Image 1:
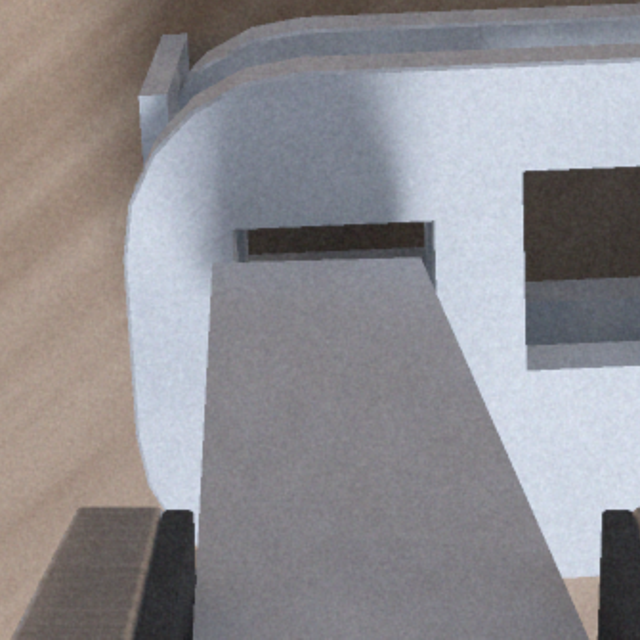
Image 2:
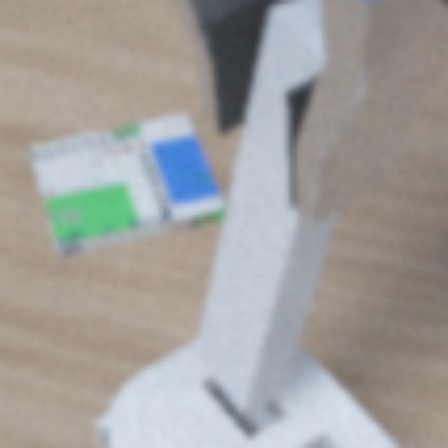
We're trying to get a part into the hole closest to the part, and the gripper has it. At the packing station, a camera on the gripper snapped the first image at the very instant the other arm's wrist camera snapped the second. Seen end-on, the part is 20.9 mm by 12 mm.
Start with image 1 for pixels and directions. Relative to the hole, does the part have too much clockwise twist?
Yes.
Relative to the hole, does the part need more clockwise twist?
No.
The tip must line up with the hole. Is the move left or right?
right
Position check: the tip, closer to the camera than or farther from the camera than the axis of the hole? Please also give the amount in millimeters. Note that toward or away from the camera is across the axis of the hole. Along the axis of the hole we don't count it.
1 mm farther
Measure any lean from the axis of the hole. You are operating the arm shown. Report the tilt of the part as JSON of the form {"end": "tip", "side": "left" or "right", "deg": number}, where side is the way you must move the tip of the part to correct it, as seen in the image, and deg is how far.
{"end": "tip", "side": "right", "deg": 3}
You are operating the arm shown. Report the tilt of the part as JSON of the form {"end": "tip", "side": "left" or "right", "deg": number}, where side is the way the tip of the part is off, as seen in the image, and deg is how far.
{"end": "tip", "side": "left", "deg": 3}
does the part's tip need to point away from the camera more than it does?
no
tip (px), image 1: [317, 318]
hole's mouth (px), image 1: [335, 280]
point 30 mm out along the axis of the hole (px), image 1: [336, 394]
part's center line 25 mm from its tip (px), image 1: [329, 389]
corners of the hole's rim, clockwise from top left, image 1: [231, 229], [434, 220], [437, 331], [238, 340]
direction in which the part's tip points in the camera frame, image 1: [-0.08, -0.12, 0.99]
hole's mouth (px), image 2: [243, 399]
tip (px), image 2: [238, 374]
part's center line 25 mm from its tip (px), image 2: [254, 313]
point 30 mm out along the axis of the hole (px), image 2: [247, 331]
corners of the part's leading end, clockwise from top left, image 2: [195, 354], [234, 336], [282, 394], [242, 414]
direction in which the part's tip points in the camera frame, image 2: [-0.17, 0.66, 0.73]
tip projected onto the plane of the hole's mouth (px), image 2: [237, 395]
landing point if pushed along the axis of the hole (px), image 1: [318, 285]
